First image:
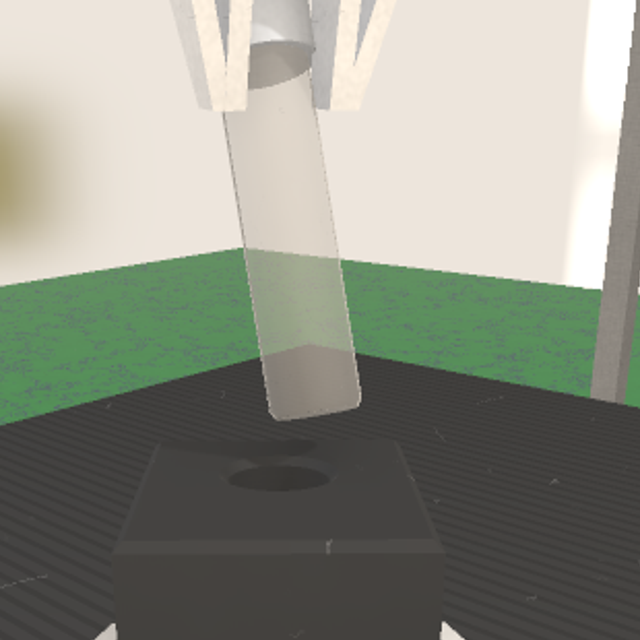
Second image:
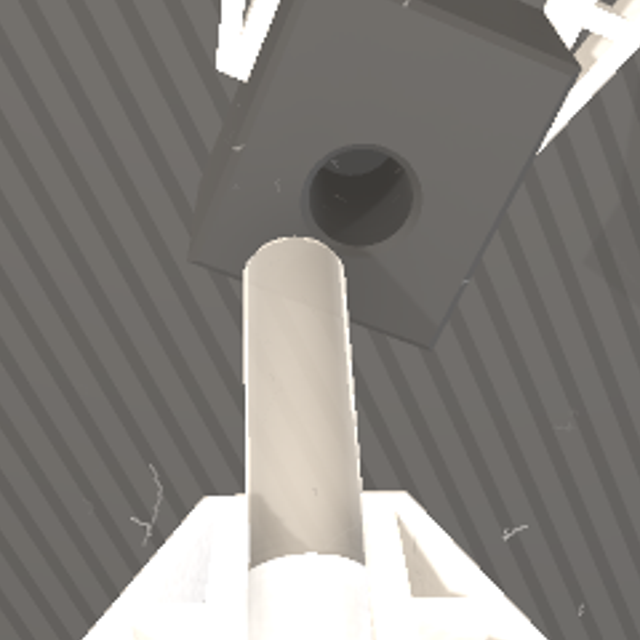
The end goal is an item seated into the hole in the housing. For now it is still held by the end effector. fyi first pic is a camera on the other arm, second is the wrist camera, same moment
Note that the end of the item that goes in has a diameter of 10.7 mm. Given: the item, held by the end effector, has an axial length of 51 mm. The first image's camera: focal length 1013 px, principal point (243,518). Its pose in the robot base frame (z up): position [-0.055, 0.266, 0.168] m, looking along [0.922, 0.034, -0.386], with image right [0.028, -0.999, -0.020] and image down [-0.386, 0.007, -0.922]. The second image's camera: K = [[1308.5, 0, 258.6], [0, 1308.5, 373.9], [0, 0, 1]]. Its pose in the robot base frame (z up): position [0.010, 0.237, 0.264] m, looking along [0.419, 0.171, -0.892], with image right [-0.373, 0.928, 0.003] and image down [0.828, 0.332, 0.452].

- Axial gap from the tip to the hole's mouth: 4.5 mm
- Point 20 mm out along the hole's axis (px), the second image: (371,281)
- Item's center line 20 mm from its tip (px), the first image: (289,241)
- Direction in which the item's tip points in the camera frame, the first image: [0.16, 0.99, 0.03]
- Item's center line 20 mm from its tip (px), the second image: (300,414)
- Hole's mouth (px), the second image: (361,201)
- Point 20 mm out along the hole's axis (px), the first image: (277,287)
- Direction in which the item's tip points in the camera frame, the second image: [-0.01, -0.76, 0.65]
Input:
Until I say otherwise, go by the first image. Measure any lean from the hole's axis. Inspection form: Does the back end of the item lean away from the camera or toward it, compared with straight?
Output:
The back end leans 17° away from the camera.
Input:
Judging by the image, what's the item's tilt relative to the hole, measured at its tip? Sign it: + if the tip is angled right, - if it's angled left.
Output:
9°
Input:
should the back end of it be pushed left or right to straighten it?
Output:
right
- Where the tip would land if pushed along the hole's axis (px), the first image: (316,451)
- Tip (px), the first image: (316,413)
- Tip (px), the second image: (293,269)
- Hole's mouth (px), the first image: (278,472)
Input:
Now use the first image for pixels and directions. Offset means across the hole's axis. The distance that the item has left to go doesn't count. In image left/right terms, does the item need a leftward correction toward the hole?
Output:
Yes
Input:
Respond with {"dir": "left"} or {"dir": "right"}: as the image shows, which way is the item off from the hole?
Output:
{"dir": "right"}
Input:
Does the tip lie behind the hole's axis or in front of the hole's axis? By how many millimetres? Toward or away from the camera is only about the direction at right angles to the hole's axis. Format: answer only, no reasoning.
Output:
8.3 mm behind
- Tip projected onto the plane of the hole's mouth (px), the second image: (293,252)
